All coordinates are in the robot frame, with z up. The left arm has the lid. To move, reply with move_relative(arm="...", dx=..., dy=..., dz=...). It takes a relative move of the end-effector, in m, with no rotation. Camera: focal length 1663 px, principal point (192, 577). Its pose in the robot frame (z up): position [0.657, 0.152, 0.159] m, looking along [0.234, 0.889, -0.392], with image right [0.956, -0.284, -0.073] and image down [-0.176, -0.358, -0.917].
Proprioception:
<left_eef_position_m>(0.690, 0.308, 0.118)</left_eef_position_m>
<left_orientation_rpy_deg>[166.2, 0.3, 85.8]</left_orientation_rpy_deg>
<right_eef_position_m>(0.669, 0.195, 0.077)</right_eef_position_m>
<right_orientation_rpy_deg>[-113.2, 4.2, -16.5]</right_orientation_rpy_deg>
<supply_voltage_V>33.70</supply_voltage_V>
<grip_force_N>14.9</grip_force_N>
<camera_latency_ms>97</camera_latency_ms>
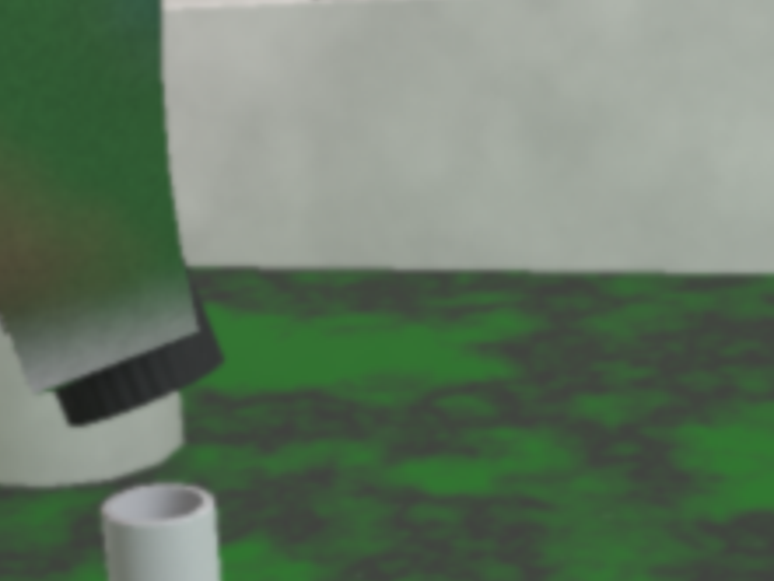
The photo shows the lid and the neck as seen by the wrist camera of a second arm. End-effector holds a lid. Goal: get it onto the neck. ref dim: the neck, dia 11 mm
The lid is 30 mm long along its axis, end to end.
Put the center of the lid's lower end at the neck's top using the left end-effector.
move_relative(arm="left", dx=-0.001, dy=-0.005, dz=-0.010)
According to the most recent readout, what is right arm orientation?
[-113.2, 4.2, -16.5]
